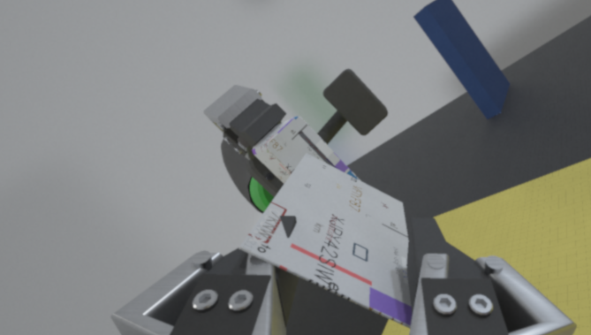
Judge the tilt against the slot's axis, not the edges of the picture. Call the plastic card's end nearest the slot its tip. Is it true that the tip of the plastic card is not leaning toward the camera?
Yes
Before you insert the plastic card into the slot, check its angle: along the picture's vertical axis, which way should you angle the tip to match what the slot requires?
Down
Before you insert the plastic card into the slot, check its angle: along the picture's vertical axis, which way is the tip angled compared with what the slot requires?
Up
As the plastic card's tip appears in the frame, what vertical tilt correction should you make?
Tip tilted down
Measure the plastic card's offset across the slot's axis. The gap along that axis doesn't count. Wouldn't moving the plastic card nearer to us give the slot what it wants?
Yes
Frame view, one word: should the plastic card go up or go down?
up
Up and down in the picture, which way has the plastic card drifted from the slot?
Down
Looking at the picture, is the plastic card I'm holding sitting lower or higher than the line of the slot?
lower
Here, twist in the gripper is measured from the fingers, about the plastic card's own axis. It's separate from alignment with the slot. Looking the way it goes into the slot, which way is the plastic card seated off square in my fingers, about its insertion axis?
Clockwise
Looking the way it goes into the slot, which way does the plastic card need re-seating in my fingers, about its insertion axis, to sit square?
Counterclockwise
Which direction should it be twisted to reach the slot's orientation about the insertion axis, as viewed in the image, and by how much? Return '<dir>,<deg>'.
clockwise,20
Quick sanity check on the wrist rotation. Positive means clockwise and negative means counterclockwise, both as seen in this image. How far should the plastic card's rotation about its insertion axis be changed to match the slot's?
20°
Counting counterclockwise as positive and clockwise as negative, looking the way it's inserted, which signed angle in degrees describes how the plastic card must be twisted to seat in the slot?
-20°
